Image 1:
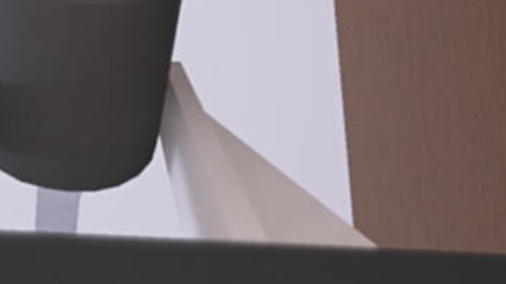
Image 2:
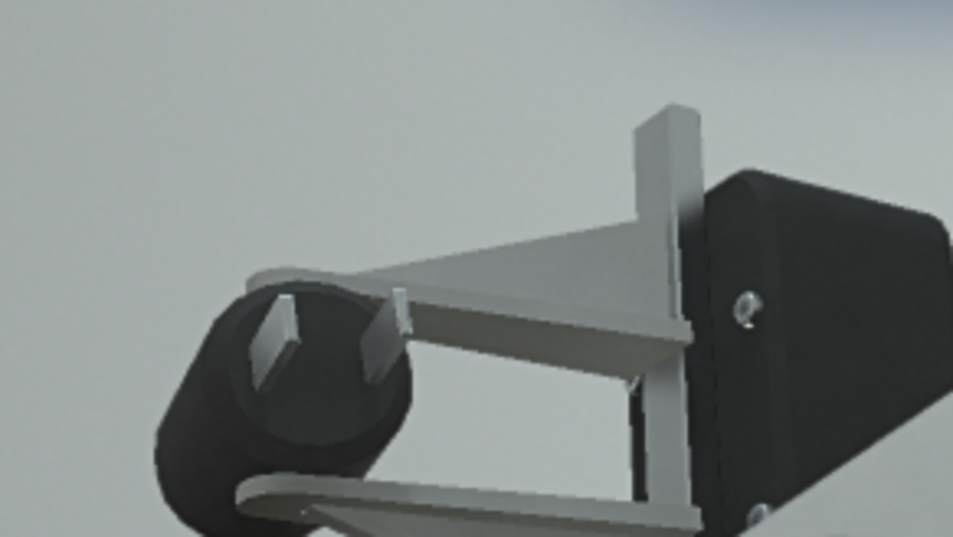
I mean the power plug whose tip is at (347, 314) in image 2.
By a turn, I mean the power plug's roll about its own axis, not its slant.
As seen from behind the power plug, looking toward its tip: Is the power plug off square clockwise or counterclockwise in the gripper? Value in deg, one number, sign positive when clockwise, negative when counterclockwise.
8.1

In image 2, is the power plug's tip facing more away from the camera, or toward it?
Toward

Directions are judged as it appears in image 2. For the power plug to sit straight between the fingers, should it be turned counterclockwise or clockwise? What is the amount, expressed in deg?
8.1° clockwise

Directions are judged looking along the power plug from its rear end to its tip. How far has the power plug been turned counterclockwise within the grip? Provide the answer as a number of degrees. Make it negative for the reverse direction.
-8.1

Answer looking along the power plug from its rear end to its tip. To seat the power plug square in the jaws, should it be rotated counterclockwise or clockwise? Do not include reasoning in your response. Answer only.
Counterclockwise
